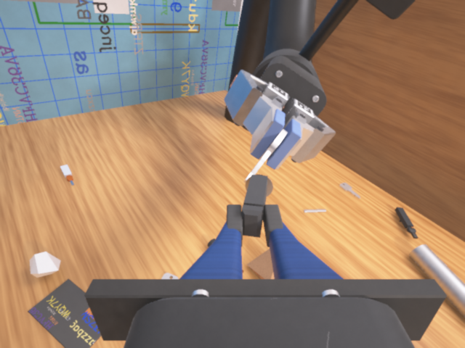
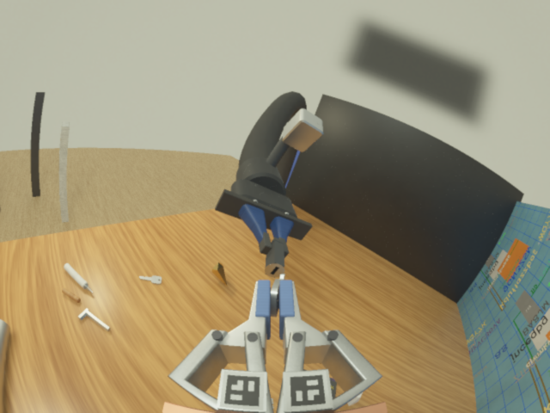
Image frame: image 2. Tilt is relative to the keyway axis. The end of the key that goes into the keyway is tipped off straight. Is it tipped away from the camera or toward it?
away

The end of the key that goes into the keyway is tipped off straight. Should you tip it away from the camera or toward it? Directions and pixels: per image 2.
toward

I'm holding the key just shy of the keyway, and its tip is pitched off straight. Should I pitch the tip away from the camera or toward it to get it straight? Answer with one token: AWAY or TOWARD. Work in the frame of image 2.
TOWARD

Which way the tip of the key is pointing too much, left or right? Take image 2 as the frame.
It points too much to the right.

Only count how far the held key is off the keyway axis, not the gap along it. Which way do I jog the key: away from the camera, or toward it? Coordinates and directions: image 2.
toward

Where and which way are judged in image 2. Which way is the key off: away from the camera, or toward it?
away

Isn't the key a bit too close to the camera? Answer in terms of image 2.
No

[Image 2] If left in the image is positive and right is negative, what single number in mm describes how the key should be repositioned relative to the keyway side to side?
+6.1 mm

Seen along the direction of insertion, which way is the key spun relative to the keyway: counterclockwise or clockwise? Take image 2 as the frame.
It's spun counterclockwise.

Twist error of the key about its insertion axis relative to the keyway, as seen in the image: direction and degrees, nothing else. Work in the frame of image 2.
counterclockwise 30°
